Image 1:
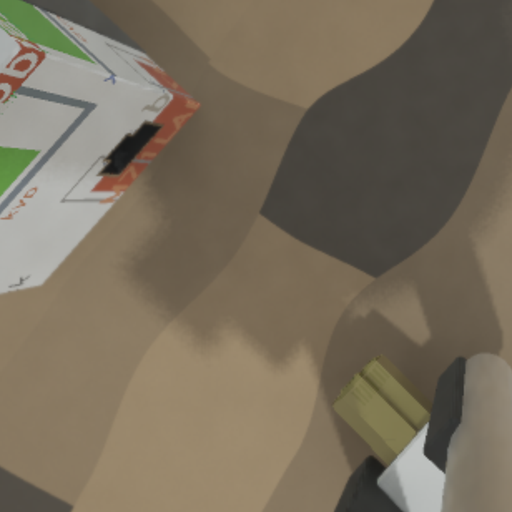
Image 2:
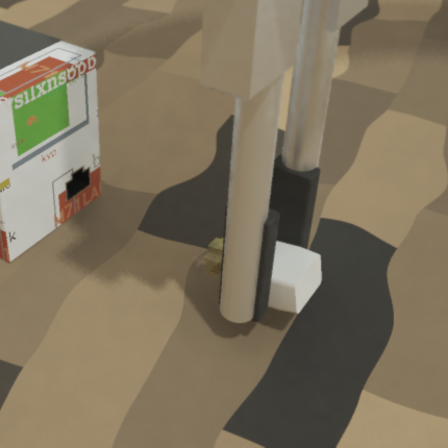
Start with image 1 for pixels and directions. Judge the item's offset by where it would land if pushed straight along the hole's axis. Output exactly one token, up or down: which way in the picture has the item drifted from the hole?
down
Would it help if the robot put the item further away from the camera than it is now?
No
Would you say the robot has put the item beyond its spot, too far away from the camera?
Yes
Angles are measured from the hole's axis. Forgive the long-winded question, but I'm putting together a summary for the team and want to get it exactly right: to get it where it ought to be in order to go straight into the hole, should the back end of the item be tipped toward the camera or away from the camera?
Away
